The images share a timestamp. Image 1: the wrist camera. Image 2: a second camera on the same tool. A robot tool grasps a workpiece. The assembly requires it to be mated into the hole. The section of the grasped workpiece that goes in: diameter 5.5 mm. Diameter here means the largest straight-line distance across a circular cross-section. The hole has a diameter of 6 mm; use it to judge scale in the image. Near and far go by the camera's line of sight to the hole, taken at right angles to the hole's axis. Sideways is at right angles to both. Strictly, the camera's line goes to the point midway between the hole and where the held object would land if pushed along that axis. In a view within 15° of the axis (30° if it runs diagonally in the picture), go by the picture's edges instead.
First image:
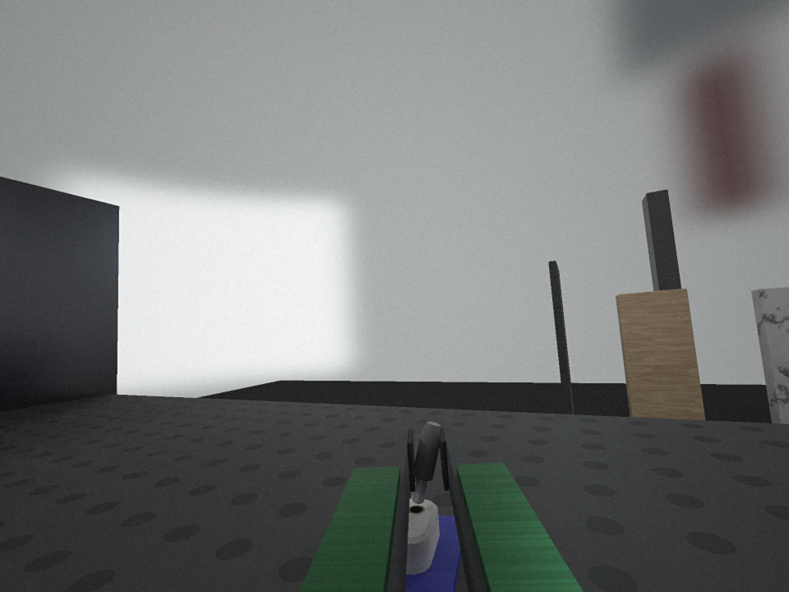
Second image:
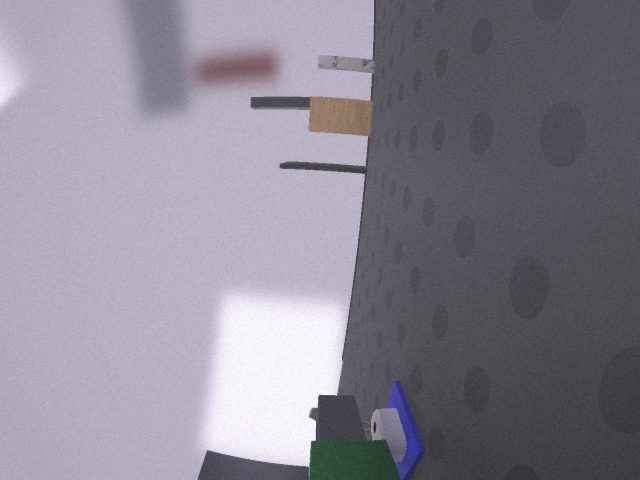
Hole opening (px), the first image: (416, 509)
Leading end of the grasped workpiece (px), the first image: (417, 501)
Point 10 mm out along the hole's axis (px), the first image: (414, 485)
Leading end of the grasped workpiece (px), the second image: (369, 426)
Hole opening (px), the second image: (374, 427)
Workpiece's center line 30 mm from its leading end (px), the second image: (317, 414)
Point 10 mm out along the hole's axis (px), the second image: (357, 427)
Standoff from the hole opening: 3 mm
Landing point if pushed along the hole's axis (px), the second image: (374, 426)
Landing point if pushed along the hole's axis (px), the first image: (417, 509)

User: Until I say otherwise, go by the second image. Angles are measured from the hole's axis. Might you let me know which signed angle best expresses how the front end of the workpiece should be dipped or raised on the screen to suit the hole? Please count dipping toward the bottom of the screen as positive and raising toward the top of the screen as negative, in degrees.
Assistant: -13°

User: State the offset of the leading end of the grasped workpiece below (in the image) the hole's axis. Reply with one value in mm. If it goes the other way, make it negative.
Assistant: 0
